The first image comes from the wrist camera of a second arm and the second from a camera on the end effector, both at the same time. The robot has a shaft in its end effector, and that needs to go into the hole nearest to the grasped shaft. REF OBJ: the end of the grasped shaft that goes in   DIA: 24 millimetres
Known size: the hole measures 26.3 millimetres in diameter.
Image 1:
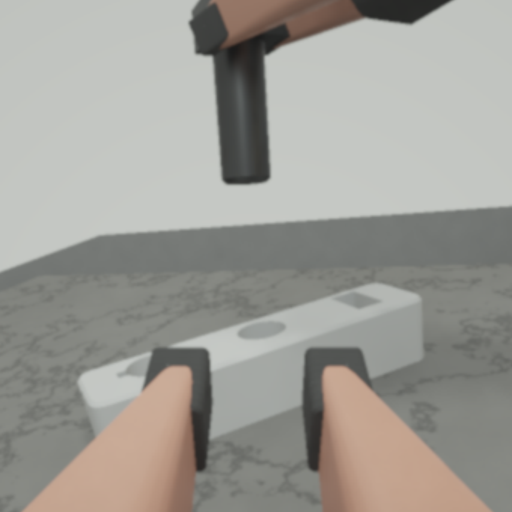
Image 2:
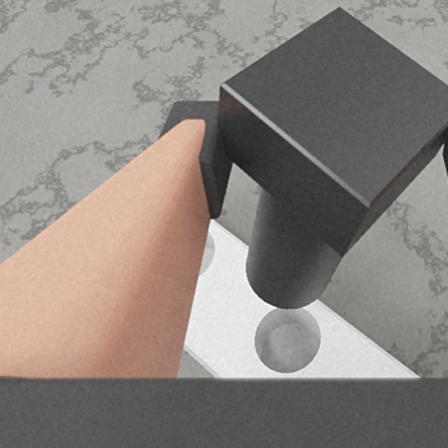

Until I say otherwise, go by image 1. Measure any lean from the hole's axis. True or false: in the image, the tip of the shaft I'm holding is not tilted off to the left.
False

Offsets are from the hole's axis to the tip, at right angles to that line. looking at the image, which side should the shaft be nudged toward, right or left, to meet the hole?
left

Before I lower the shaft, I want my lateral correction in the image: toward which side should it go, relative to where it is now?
The left.

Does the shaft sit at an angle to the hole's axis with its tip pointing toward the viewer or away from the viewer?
toward

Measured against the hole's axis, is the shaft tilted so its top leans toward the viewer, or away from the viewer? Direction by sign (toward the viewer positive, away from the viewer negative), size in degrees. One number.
-11

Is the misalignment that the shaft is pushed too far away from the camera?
Yes

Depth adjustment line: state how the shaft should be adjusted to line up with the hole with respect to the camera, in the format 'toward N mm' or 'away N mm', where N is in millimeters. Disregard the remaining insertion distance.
toward 4 mm

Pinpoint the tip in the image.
[246, 183]

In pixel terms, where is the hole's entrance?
[261, 330]

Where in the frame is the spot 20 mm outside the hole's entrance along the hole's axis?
[255, 293]

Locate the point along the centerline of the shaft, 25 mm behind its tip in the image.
[243, 126]

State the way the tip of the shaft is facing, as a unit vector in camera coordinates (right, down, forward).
[0.06, 0.97, 0.24]

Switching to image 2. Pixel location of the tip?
[287, 269]

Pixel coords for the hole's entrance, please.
[287, 338]

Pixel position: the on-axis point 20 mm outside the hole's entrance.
[283, 321]

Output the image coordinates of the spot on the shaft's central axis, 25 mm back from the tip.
[302, 230]

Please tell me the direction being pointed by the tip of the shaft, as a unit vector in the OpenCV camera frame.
[-0.22, 0.58, 0.78]

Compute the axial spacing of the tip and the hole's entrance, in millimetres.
73

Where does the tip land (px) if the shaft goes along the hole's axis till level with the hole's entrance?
[301, 343]

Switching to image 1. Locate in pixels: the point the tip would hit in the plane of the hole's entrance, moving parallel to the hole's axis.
[269, 326]
